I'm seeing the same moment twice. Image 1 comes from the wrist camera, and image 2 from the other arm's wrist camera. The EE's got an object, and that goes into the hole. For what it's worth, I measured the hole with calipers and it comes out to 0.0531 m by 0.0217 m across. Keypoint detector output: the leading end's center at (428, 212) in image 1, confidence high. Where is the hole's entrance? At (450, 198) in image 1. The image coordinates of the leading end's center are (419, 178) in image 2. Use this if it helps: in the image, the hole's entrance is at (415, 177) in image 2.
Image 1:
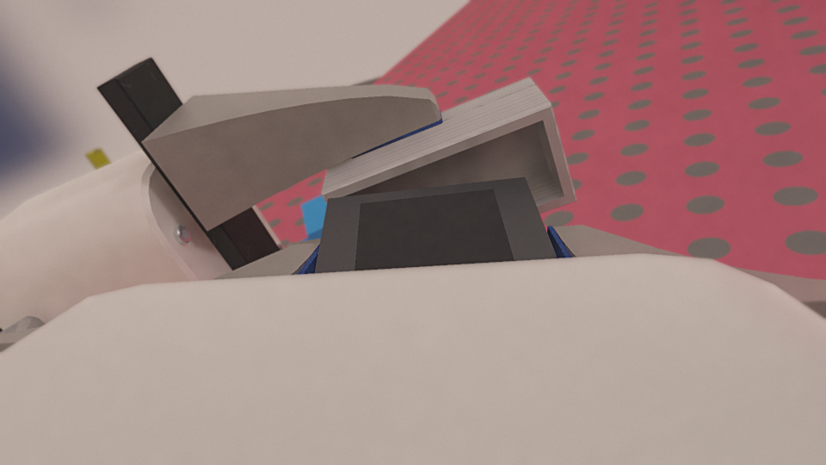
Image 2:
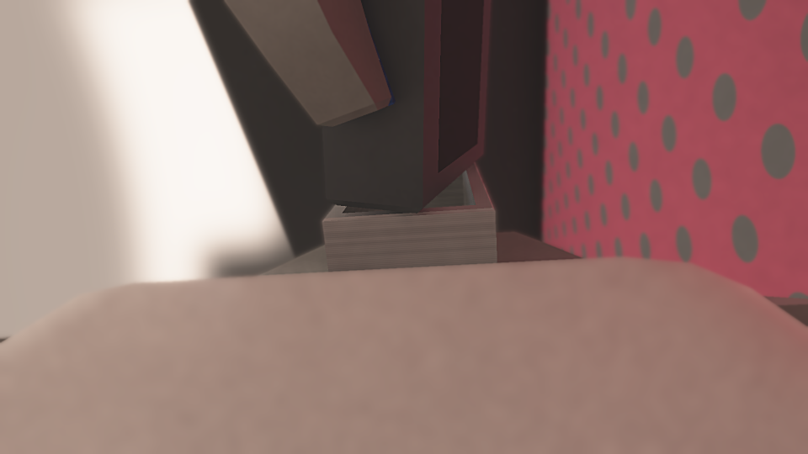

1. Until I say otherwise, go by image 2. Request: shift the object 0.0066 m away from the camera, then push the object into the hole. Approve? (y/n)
No. Swing the object's tail end 5° left, pivoting on its leading end. Twist it 16° counterclockwise, as seen from its tail end. Then make that move, and slide it straight in.
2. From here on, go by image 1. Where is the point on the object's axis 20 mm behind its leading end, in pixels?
(433, 264)
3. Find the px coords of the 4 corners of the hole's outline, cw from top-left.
(335, 199), (542, 119), (564, 196), (372, 264)
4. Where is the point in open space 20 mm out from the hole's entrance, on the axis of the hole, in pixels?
(459, 241)
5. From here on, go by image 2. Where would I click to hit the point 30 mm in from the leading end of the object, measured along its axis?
(420, 15)
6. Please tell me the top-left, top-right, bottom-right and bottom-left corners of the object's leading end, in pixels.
(336, 205), (421, 156), (477, 160), (417, 213)
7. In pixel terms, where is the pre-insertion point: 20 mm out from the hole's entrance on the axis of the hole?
(407, 79)
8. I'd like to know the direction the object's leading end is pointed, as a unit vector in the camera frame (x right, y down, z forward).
[0.00, 0.95, 0.32]
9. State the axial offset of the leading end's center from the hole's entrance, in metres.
0.0009 m
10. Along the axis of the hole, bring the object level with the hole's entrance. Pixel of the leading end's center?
(419, 183)
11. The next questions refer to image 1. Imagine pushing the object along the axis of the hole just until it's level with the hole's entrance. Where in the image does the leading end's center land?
(428, 210)
